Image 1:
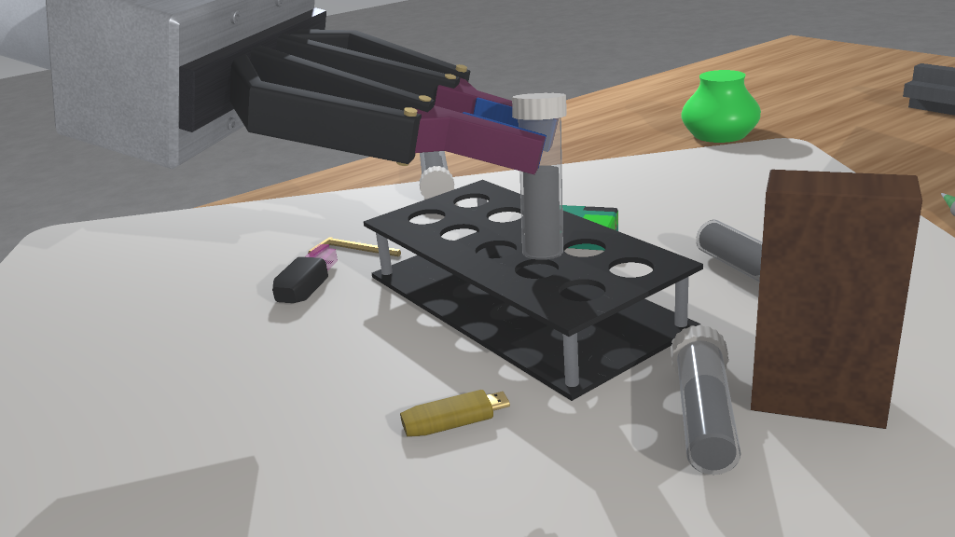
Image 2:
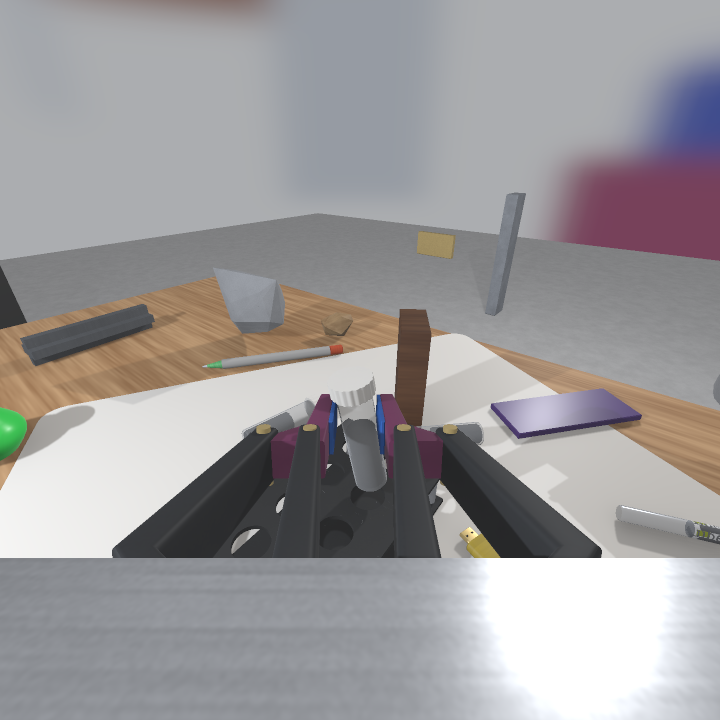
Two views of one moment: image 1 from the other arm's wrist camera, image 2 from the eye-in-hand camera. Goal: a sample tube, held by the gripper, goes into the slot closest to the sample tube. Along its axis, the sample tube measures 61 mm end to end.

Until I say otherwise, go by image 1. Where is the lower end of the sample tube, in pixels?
(542, 254)

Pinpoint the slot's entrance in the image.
(536, 268)

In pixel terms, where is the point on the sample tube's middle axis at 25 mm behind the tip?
(541, 191)

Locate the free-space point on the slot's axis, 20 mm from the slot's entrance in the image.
(533, 222)

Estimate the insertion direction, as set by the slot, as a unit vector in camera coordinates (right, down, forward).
[0.09, 0.89, 0.44]

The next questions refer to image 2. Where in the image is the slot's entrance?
(367, 495)

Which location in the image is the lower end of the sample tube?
(371, 480)

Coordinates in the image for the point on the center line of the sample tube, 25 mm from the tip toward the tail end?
(363, 442)

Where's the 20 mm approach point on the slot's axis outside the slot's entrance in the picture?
(368, 466)

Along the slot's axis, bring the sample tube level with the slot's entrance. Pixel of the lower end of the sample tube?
(371, 490)

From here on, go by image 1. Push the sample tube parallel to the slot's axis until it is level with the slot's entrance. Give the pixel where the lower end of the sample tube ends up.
(543, 271)

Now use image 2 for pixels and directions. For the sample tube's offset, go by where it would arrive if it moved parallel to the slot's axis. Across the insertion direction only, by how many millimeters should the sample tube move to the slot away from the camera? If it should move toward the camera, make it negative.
-3.3 mm

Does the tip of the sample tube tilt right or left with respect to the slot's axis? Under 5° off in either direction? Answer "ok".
right

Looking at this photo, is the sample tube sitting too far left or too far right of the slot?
It's sitting too far right.

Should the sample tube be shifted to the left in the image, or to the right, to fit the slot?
It should be shifted to the left.

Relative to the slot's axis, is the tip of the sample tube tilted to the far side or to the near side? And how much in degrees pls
1° to the far side

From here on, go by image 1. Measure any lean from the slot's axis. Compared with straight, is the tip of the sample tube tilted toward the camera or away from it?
The tip is tilted 9° toward the camera.

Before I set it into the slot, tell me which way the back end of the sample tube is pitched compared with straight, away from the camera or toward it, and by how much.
Away from the camera by 9°
